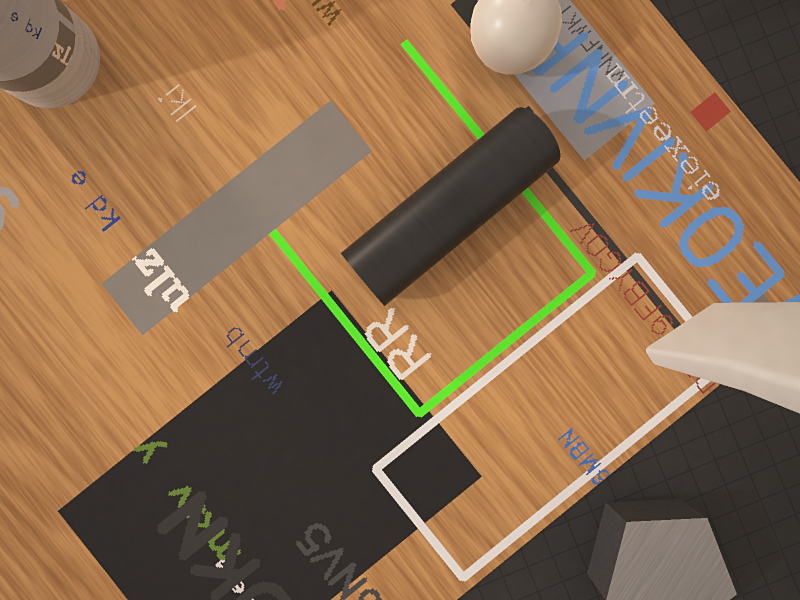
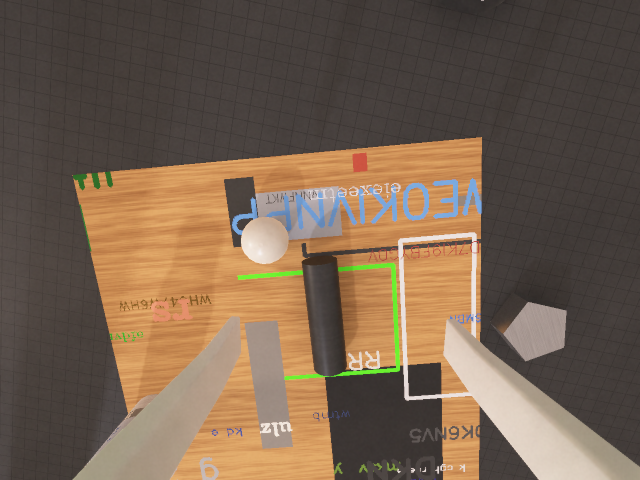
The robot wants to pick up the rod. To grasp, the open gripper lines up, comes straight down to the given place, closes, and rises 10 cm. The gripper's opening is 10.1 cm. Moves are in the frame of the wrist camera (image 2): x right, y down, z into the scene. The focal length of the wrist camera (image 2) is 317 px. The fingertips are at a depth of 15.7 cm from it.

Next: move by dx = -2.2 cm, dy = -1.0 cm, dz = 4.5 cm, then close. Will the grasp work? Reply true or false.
false
